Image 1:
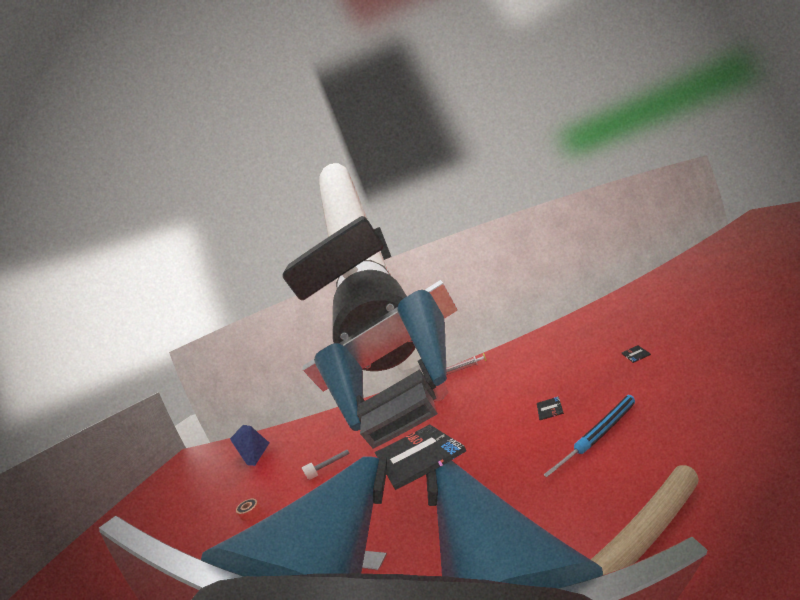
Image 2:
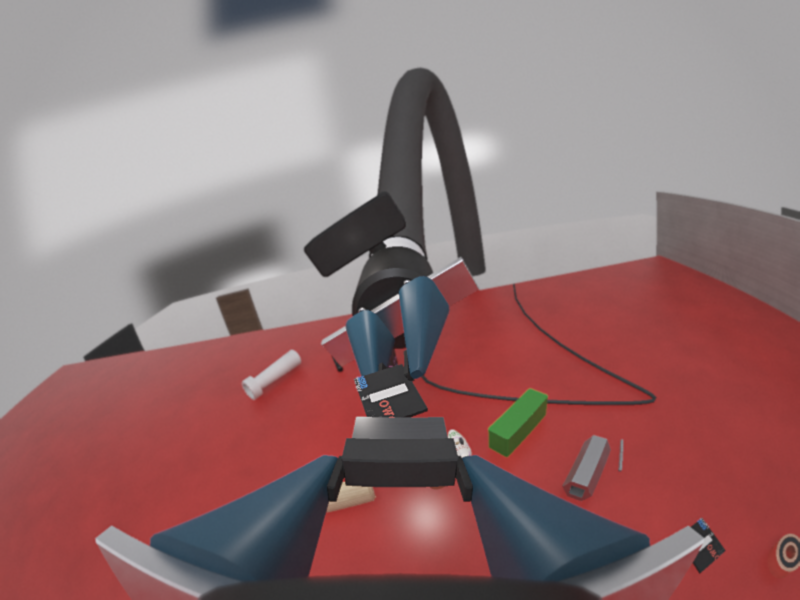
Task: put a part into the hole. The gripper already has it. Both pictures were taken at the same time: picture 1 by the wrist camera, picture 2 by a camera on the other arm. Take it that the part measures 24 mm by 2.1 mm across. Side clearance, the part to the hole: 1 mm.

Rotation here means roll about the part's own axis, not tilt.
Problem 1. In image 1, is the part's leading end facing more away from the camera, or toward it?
away
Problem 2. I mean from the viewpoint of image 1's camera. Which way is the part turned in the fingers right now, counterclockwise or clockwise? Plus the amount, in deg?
counterclockwise, 26°
